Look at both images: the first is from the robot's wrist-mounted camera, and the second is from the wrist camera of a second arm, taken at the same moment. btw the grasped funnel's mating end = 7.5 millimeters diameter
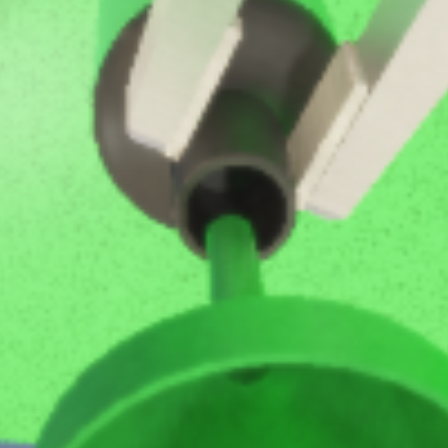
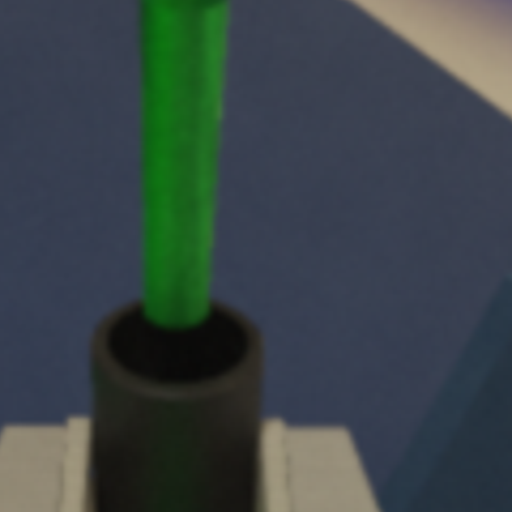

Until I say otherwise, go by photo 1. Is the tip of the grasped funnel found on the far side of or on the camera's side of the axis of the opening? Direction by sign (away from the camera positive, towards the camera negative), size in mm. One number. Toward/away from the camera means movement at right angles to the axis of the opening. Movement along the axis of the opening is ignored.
2
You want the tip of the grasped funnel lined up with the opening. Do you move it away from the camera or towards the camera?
towards
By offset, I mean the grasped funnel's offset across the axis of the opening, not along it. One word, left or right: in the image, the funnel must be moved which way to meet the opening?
right
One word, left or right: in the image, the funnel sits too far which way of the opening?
left
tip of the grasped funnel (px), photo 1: [229, 236]
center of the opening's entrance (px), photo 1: [236, 213]
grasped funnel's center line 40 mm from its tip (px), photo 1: [251, 402]
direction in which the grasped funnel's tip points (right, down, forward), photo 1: [0.00, -0.56, 0.83]
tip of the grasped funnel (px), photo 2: [176, 308]
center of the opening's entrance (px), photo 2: [177, 340]
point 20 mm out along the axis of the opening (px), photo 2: [182, 150]
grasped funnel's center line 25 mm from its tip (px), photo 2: [182, 64]
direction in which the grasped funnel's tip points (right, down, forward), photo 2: [-0.07, 0.86, 0.51]
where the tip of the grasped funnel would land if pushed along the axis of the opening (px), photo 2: [175, 324]
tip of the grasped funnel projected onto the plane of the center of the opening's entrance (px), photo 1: [228, 230]
